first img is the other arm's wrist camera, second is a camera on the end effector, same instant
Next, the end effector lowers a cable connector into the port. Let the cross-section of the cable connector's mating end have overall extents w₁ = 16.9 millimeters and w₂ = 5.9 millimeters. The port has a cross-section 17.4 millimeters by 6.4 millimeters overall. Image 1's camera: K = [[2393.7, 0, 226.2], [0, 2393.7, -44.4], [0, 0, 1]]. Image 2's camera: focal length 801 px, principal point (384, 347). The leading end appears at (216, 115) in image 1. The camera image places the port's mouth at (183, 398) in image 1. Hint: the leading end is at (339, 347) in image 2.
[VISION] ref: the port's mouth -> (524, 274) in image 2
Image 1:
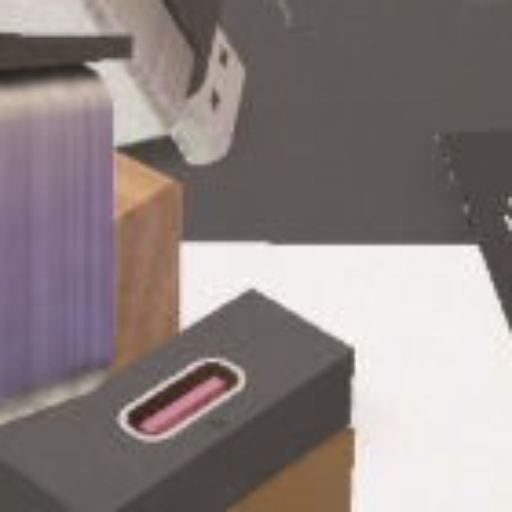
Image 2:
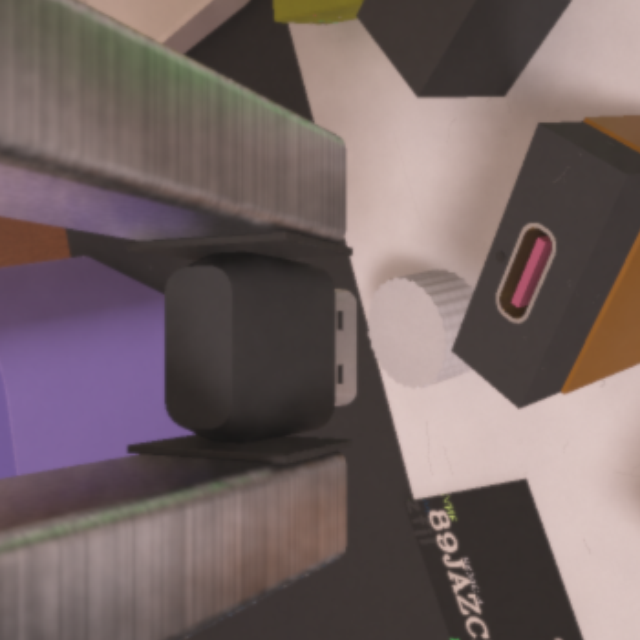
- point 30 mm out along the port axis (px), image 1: (185, 206)
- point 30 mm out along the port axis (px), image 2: (401, 303)
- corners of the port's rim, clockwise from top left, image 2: (529, 221), (557, 240), (520, 324), (495, 304)
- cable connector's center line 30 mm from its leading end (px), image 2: (216, 347)
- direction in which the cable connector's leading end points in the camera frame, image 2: [0.41, 0.00, 0.91]
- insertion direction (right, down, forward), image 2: [0.74, -0.21, 0.64]
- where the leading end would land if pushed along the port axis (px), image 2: (515, 300)
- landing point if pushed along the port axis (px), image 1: (211, 378)
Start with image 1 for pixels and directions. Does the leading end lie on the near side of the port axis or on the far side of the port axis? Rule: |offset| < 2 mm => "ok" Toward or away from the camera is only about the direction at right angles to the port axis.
far side
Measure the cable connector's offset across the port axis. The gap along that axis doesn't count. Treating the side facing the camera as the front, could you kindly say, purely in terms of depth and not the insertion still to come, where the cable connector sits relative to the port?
Behind it
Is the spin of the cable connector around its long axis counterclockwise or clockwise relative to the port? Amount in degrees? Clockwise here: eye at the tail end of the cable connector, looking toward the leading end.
counterclockwise, 33°
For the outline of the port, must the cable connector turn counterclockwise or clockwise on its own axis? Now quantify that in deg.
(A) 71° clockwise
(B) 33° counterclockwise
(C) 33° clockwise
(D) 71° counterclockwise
C
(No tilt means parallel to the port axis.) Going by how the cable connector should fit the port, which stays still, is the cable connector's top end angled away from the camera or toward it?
The top end is angled 8 degrees toward the camera.
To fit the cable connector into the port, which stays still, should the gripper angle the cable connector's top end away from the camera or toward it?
Angle the top end 8 degrees away from the camera.
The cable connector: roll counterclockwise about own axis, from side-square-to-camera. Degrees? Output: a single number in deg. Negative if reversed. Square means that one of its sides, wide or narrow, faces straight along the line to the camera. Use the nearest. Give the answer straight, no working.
-30
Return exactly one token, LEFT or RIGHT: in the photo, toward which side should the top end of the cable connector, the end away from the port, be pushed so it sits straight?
RIGHT
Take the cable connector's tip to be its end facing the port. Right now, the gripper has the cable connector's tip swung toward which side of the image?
Right
